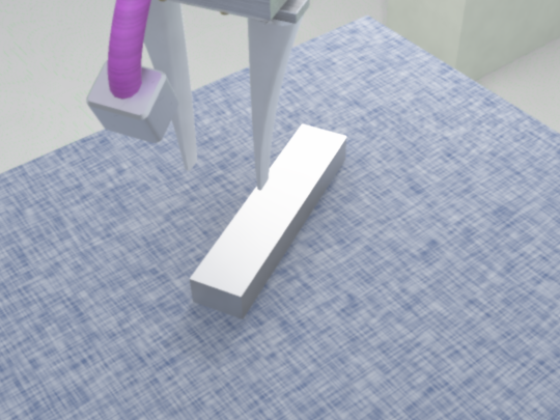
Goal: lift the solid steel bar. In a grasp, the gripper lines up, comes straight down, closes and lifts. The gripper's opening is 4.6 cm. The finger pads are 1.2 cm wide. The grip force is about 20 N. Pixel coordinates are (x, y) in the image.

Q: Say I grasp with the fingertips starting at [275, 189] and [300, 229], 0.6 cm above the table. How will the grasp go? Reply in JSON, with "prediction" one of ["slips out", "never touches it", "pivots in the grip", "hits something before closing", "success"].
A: {"prediction": "hits something before closing"}
